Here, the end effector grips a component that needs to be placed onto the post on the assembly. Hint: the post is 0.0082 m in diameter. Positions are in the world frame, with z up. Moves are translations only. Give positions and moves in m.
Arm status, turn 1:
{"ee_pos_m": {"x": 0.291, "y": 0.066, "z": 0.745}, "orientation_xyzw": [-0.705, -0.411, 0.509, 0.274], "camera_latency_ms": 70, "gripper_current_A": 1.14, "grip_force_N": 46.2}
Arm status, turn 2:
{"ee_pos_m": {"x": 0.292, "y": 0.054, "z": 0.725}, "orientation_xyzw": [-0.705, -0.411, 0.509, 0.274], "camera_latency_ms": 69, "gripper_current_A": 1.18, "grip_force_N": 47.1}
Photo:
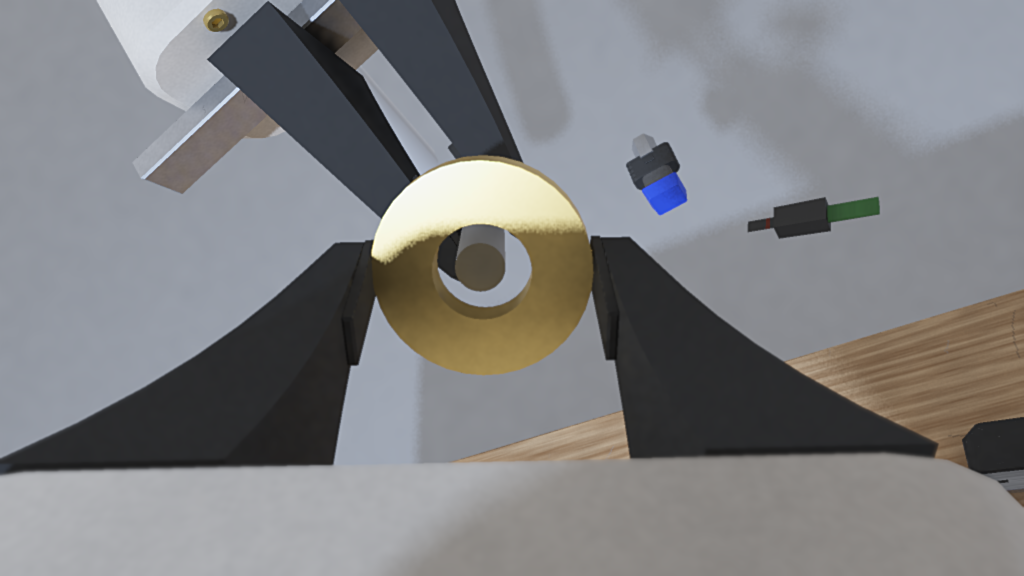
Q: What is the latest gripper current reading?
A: 1.18 A
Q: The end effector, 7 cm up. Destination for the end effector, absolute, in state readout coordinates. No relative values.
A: {"x": 0.292, "y": 0.054, "z": 0.795}
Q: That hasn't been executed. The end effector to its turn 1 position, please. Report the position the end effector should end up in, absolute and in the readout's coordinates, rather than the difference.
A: {"x": 0.291, "y": 0.066, "z": 0.745}
